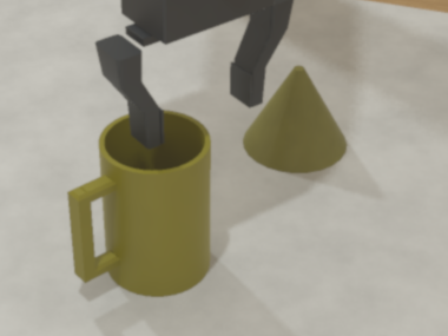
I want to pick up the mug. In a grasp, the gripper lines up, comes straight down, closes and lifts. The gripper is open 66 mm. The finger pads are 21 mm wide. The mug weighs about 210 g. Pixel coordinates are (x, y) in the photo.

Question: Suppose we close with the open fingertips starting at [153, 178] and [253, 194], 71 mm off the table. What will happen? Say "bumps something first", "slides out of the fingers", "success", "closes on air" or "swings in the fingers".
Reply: success
